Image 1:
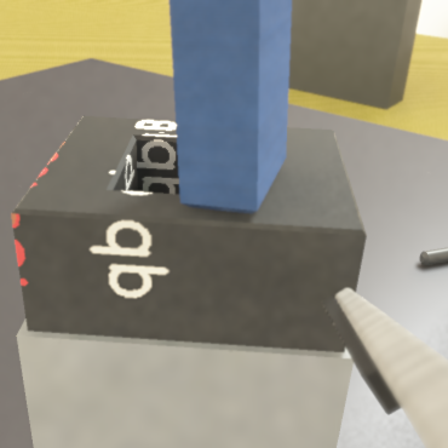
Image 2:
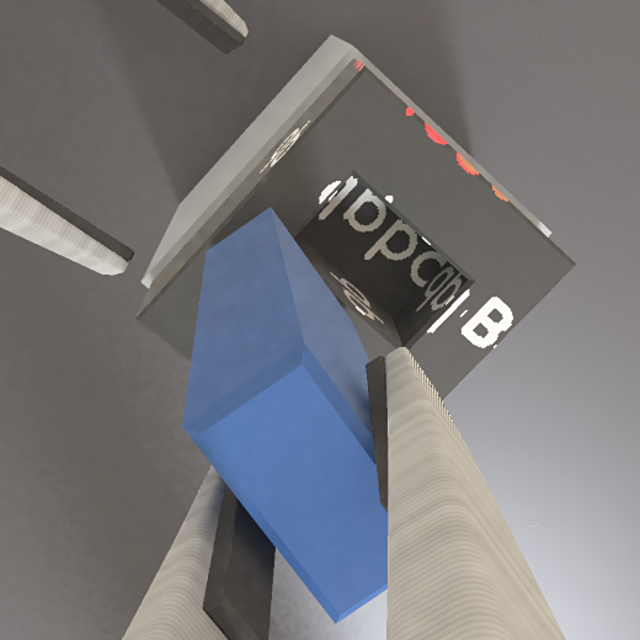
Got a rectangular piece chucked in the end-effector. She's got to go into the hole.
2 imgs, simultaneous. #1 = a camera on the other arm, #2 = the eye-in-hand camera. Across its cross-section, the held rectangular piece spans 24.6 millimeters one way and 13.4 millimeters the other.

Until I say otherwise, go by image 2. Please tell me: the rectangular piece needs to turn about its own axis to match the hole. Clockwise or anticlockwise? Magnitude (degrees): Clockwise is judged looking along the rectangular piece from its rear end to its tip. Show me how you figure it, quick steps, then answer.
Across its tip, its midline runs from (253, 302) to (305, 266)
Matched to the hole, that would run from (258, 307) to (300, 261)
So it's rolled about 13° clockwise
Answer: 13 degrees anticlockwise
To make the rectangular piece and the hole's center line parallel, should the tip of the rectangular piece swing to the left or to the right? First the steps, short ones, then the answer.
Tip at (279, 284)
50 mm back along its center line: (297, 375)
If it were straight, that would be at (279, 393)
The difference has a component of 21.1 px to the right
At about 8.0 px/mm, that's 21.1 / 8.0 = 2.6 mm
Its rear end leans asin(2.6 / 50) = 3° that way, so its tip points to the left
Answer: Right
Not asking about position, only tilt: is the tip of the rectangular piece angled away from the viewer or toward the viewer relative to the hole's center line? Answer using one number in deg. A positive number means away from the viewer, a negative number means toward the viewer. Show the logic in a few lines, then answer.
If it were straight, the rectangular piece would be seen about 16° from end-on
It's seen about 13° from end-on
Its rear end leans 16 - 13 = 3° toward the viewer, so its tip points away from the viewer
Answer: 3
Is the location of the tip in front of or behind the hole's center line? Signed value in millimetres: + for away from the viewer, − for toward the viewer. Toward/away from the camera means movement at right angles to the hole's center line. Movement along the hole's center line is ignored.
0.1
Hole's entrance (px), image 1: (167, 162)
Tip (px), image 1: (236, 184)
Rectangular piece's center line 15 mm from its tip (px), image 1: (236, 103)
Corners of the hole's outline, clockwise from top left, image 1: (136, 136), (213, 140), (204, 193), (111, 188)
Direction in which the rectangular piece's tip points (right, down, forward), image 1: [0.03, 0.85, 0.53]
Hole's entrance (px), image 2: (378, 264)
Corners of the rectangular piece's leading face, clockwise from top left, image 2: (216, 251), (268, 215), (341, 316), (289, 352)
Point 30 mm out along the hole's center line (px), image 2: (399, 316)
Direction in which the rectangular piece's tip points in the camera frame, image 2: [-0.09, -0.19, 0.98]
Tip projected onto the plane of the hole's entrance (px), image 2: (279, 283)
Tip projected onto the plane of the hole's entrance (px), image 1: (236, 188)
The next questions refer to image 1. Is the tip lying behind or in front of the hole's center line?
In front
